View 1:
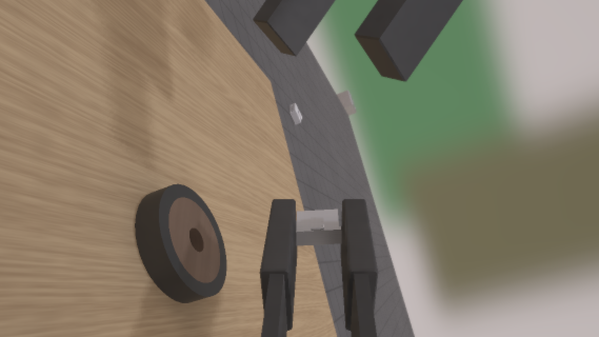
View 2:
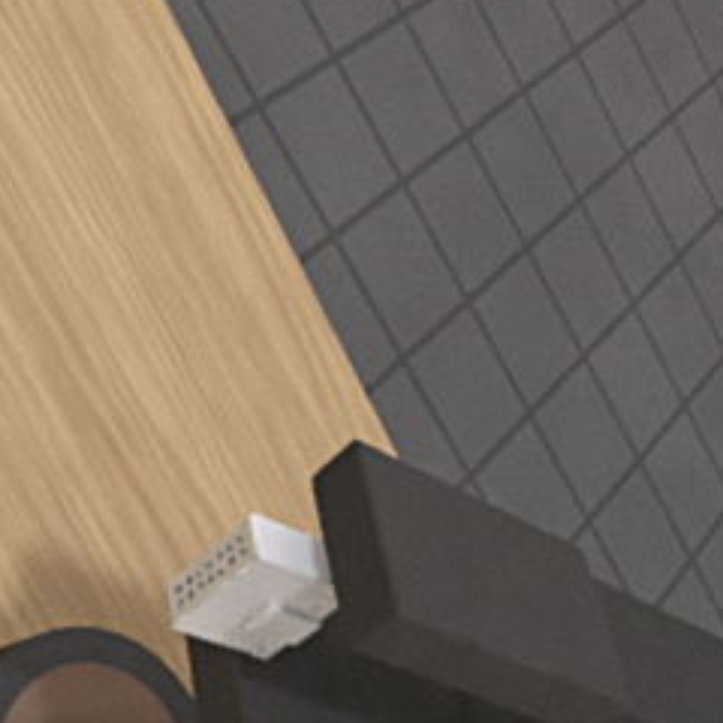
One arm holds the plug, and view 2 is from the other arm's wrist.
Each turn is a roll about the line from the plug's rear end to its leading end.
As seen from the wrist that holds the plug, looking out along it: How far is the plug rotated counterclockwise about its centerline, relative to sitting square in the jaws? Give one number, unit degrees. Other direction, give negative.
3

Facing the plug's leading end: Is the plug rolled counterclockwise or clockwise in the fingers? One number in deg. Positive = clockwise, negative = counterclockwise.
3

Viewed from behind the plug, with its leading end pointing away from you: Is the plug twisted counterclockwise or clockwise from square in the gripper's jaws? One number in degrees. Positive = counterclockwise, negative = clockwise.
3

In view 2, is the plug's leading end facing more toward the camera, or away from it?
toward
